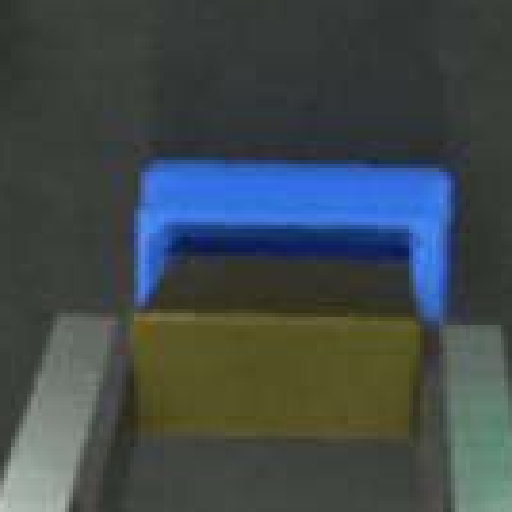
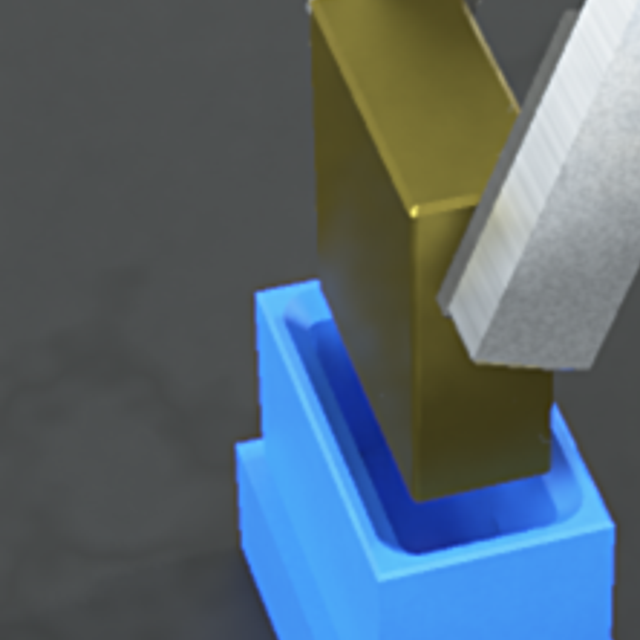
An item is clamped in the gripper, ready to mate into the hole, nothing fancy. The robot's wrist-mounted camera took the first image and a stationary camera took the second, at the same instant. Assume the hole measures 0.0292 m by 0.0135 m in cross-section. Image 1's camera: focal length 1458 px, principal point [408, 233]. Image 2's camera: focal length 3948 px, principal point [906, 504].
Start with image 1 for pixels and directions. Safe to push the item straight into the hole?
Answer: Yes. It's lined up and straight, so push it straight in.
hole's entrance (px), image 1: [288, 299]
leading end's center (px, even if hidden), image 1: [290, 306]
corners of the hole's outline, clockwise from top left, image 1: [163, 239], [414, 246], [410, 357], [163, 352]
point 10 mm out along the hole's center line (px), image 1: [284, 318]
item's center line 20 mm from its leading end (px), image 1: [281, 348]
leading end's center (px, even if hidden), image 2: [432, 381]
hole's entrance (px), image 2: [430, 403]
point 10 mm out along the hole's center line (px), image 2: [429, 315]
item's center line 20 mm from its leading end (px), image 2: [431, 197]
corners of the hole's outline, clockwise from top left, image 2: [302, 307], [454, 275], [563, 505], [404, 541]
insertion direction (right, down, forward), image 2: [-0.08, 0.70, 0.71]
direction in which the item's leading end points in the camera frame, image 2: [-0.08, 0.70, 0.71]
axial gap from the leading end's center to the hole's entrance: 2 mm
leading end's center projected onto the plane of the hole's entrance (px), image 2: [433, 400]
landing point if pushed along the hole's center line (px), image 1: [291, 302]

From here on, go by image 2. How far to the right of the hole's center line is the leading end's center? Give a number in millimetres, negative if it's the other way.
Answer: 0
